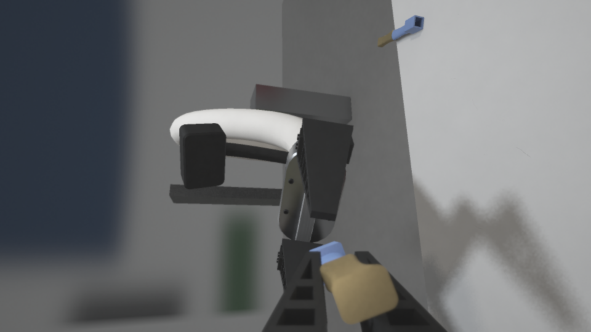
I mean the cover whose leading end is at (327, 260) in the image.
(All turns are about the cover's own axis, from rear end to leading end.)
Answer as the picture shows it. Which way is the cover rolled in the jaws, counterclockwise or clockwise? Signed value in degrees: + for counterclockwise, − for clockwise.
20
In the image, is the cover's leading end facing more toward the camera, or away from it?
away
